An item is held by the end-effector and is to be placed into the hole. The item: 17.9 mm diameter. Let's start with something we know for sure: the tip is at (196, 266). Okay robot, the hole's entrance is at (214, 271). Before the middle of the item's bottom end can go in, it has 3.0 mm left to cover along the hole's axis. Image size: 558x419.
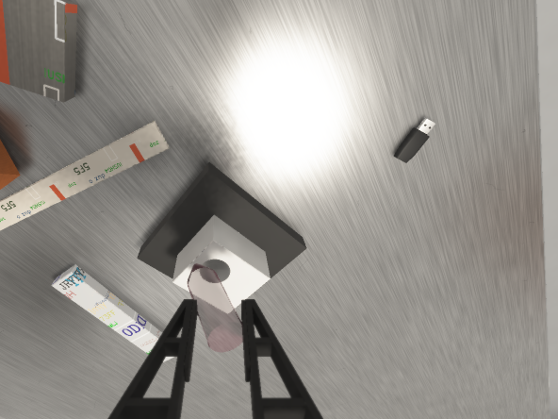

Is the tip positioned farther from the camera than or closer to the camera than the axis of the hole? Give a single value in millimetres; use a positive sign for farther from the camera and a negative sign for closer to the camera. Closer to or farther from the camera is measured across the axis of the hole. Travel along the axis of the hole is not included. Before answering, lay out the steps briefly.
Tip at (196, 266), hole at (214, 271)
Gap along the axis ≈ 3.0 mm
Pushed straight in, it lands at (196, 263)
Its miss has a component of 6.8 px closer to the camera
Scale that way ≈ 1.26 px/mm
Offset = 6.8 / 1.26 = 5.4 mm
Final answer: -5.4

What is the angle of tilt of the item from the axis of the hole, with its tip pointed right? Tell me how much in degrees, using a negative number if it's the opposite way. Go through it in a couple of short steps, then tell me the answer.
Tip at (196, 266)
50 mm back along its center line: (219, 320)
If it were straight, that would be at (190, 330)
The difference has a component of 28.7 px right
At about 2.09 px/mm, that's 28.7 / 2.09 = 13.7 mm
Its tail end leans asin(13.7 / 50) = 16° that way, so its tip points left
Final answer: -16

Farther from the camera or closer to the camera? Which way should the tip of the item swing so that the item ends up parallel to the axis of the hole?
Closer
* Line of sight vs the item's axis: 34 deg
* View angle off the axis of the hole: 39 deg
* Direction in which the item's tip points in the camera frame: [-0.30, -0.51, 0.81]
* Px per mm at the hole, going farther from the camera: 1.2
